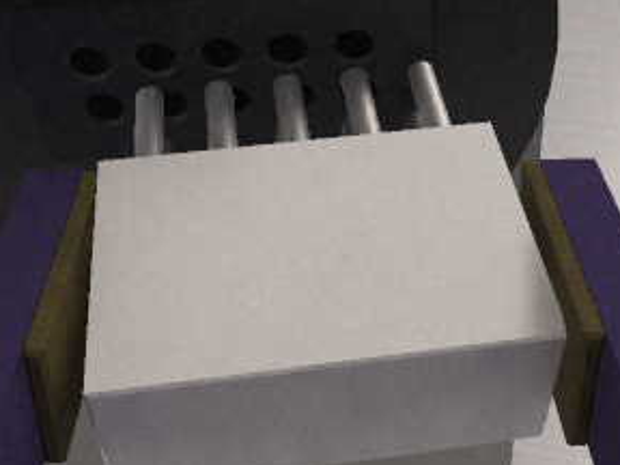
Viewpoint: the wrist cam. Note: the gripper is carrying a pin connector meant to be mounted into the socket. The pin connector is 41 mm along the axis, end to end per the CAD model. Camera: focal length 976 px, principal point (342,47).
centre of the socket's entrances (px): (226,80)
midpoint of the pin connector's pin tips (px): (288,108)
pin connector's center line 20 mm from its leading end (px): (307,238)
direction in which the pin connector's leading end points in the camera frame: [-0.14, -0.63, 0.76]
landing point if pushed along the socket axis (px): (288,88)
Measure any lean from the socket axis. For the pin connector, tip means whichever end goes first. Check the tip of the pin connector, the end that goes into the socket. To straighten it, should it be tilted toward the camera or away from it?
Toward the camera
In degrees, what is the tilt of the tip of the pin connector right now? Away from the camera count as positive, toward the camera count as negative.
+3.5°
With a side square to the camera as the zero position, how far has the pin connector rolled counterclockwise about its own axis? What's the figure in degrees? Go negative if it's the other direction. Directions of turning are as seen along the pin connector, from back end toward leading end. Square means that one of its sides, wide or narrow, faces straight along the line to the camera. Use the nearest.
-4.2
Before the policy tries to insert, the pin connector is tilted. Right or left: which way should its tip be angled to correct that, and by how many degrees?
Right, 7.2 degrees
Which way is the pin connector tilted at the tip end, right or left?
Left
